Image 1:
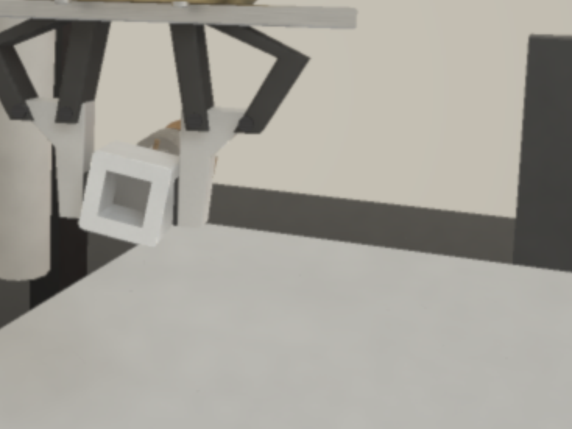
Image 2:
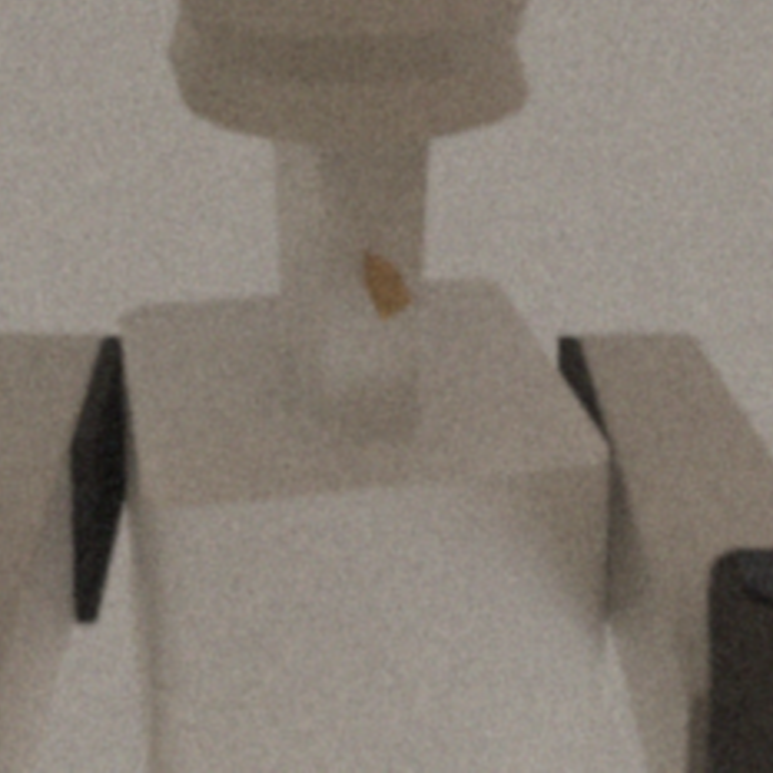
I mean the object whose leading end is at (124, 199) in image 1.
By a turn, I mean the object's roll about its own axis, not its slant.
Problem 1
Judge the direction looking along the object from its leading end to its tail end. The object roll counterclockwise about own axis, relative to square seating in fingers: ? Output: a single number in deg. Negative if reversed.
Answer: -10
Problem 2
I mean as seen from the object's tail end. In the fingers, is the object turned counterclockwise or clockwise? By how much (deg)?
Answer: Counterclockwise, 10°
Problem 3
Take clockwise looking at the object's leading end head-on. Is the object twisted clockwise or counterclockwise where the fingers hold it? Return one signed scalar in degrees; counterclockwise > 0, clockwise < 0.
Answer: -10
